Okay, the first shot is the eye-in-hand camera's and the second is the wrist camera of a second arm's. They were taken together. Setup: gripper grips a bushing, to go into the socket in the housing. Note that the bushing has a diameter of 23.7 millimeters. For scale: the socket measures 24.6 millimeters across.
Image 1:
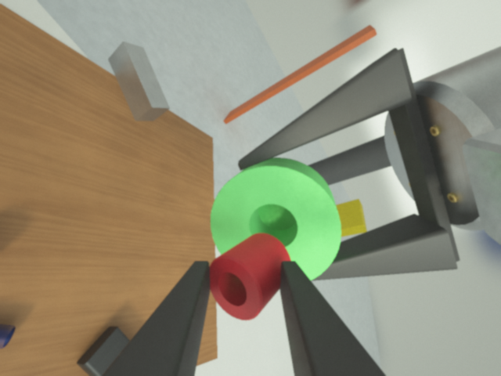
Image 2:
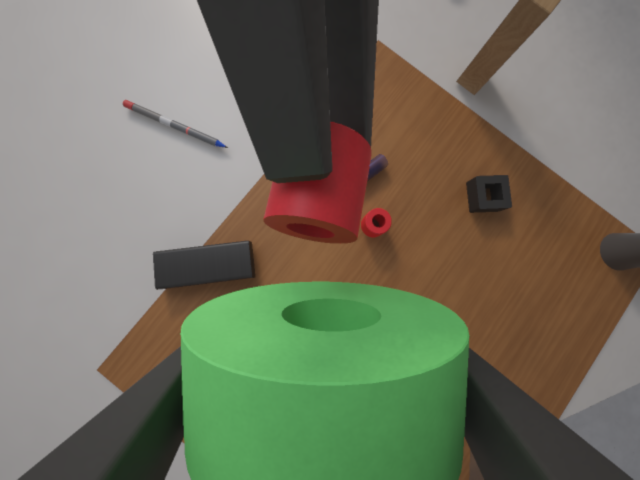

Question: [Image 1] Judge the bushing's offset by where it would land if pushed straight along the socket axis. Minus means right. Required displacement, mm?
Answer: 1.8 mm
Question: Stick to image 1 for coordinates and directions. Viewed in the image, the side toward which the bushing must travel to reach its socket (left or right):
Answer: Left
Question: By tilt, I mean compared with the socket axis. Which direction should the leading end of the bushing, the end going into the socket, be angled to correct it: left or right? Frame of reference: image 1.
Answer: left
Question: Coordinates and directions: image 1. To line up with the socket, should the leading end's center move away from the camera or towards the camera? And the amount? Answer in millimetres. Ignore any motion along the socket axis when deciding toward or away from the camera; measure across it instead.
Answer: towards, 5.4 mm
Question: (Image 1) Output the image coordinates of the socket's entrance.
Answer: [272, 227]
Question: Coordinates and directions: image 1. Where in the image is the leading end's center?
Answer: [266, 259]
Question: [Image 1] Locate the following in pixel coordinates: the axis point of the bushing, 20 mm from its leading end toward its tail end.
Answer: [238, 283]
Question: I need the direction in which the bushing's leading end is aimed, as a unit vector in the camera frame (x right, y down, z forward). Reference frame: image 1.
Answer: [0.55, -0.18, 0.81]
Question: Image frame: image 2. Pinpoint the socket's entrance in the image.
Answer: [331, 312]
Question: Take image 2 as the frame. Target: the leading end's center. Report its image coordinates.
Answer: [310, 231]
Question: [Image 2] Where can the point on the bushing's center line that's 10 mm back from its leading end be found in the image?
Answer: [317, 193]
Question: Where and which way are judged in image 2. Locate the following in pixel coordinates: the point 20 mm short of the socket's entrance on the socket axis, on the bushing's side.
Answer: [331, 232]
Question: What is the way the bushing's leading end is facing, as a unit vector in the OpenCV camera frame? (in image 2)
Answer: [-0.19, 0.96, -0.20]
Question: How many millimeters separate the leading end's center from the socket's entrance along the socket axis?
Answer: 20.1 mm
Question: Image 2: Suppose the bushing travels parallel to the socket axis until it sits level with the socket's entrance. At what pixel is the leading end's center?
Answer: [310, 309]
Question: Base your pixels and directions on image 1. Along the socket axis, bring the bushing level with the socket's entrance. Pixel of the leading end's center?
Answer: [273, 237]
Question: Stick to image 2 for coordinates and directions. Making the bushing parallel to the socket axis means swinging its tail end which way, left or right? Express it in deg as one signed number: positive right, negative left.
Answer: -10
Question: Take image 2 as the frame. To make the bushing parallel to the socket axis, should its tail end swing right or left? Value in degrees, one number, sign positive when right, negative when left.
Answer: -10
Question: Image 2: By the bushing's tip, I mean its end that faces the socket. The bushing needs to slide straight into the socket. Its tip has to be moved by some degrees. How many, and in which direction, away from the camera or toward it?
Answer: 17 degrees, away from the camera.
